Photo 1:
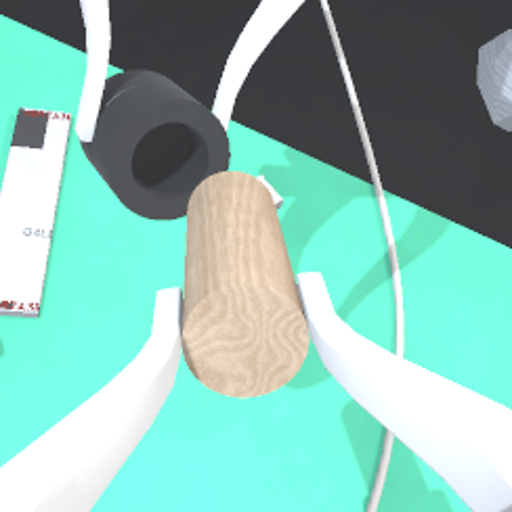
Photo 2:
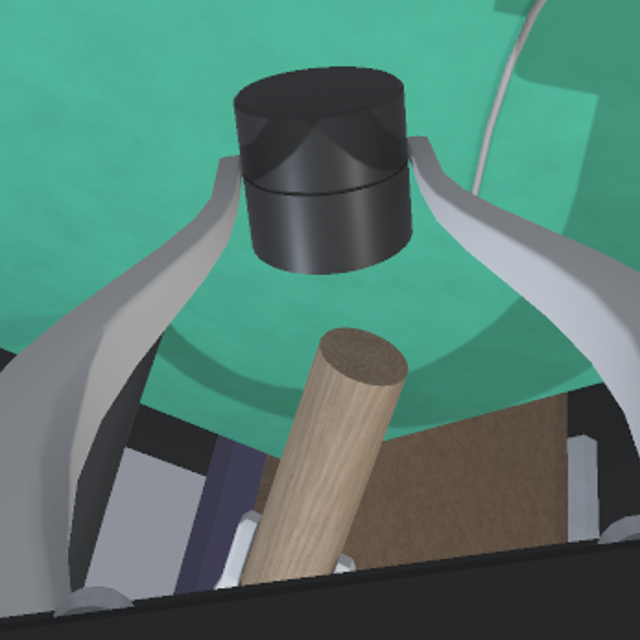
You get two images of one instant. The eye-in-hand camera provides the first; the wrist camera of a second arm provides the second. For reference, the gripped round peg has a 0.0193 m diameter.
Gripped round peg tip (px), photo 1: (231, 213)
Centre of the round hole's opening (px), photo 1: (170, 161)
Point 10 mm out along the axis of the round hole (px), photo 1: (185, 175)
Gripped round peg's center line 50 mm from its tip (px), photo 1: (241, 306)
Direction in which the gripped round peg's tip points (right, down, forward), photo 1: [-0.08, -0.34, 0.94]
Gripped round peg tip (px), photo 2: (364, 355)
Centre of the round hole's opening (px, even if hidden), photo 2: (332, 233)
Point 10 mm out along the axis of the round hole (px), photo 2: (336, 278)
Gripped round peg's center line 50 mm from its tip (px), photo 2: (298, 542)
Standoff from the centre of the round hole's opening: 29.4 mm
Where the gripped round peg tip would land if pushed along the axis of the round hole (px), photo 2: (353, 228)
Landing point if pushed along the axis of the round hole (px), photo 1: (185, 168)

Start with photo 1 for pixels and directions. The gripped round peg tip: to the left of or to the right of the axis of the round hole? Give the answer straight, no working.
Right

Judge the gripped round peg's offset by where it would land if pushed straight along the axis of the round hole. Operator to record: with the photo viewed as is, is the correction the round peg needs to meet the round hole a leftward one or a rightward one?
Leftward

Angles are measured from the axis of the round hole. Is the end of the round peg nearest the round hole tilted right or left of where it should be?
right

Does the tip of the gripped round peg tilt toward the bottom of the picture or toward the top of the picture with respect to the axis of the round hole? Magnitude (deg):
Down, 7°

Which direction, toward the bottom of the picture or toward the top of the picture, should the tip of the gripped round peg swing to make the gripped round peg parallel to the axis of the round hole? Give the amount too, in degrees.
Up, 7°

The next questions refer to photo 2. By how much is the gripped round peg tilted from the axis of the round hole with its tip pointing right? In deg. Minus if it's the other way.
22

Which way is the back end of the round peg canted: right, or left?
It's canted left.
